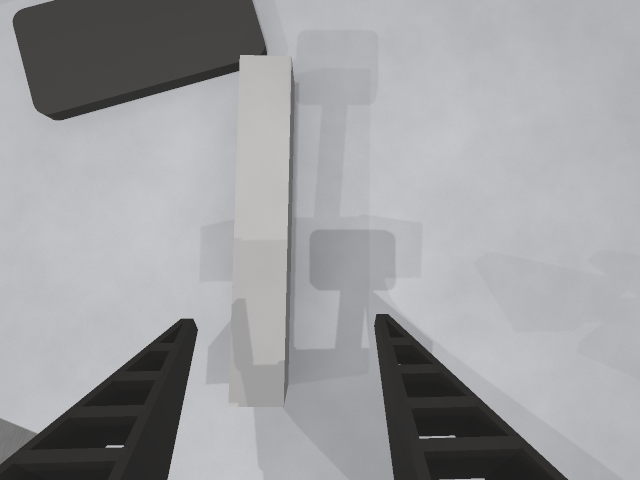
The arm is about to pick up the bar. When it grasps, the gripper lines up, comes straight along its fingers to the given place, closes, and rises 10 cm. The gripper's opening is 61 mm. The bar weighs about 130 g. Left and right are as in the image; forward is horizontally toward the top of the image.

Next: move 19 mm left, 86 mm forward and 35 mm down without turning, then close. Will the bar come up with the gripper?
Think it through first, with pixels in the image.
Open fingertips: (186, 120) and (318, 119)
Their height above the table: 50 mm
Way in: clear.
Between the pads: nothing. They close 27 mm to the side of it.
Answer: No.
